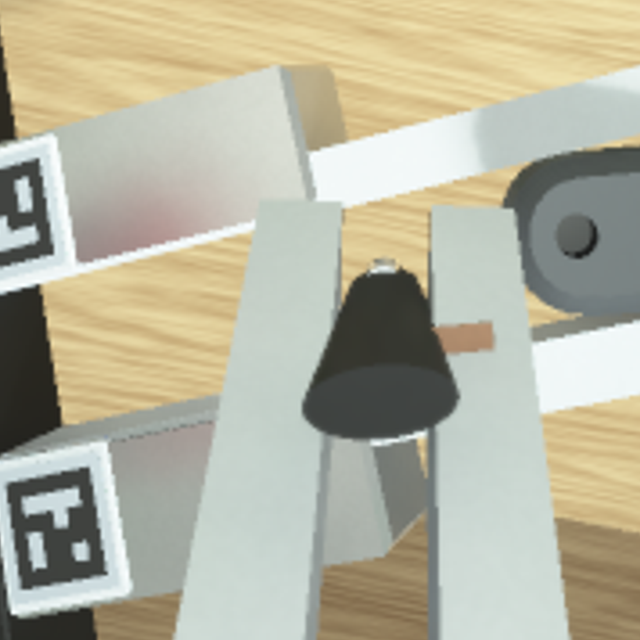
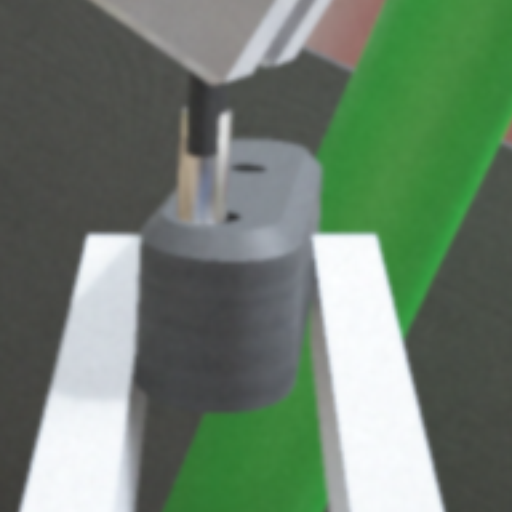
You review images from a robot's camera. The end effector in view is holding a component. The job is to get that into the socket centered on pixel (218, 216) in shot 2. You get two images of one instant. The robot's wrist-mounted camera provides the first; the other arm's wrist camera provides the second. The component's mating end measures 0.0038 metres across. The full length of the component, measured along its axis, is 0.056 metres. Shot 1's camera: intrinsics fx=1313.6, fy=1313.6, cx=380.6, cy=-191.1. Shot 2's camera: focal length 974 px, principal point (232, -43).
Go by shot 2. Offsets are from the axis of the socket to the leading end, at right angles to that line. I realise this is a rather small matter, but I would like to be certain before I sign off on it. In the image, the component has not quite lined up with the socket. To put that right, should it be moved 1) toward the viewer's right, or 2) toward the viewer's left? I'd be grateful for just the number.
1

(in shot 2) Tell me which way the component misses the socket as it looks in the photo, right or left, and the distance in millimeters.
Left, 1.5 millimeters

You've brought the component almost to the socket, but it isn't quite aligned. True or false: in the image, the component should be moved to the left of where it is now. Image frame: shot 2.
False

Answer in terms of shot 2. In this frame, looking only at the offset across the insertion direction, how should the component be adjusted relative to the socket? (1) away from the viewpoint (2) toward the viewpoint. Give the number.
1

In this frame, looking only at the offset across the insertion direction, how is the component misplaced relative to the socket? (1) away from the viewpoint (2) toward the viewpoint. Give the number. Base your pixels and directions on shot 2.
2

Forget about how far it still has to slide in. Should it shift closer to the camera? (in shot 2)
No
